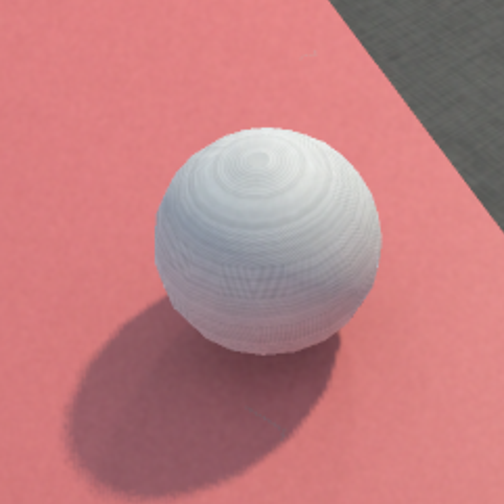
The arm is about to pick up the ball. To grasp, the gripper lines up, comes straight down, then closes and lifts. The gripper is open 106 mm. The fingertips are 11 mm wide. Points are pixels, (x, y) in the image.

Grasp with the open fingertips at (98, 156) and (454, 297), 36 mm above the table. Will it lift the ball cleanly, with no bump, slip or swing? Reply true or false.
true
